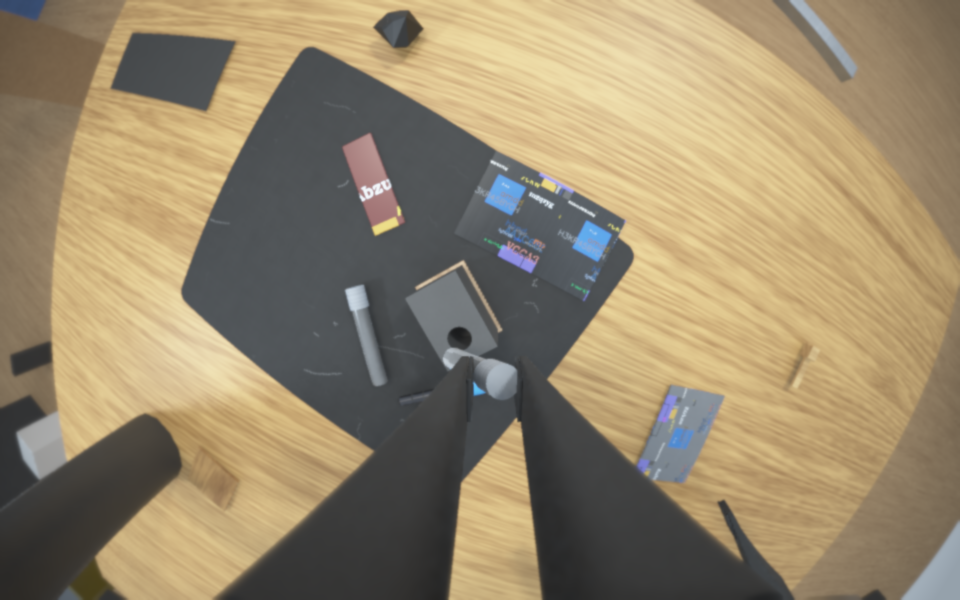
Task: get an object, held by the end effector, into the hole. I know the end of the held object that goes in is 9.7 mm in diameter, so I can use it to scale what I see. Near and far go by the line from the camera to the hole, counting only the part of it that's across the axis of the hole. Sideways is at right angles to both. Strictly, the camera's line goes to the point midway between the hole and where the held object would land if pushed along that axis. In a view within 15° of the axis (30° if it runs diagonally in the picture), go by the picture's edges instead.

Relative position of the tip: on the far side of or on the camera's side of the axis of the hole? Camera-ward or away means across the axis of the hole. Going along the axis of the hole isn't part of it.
far side

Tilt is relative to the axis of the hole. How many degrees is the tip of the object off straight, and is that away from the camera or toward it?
18.4°, away from the camera

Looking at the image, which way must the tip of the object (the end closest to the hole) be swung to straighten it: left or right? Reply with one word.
right
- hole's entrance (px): (459, 338)
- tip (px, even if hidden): (452, 357)
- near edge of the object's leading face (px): (455, 348)
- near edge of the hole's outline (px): (463, 327)
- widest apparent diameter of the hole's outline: 25 px
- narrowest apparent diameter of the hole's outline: 24 px
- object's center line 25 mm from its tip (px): (468, 365)
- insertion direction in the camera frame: [0.05, -0.18, 0.98]
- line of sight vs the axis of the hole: 17.0 deg
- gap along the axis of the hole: 1.84 cm
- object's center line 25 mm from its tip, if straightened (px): (445, 377)
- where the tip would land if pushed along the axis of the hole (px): (457, 346)
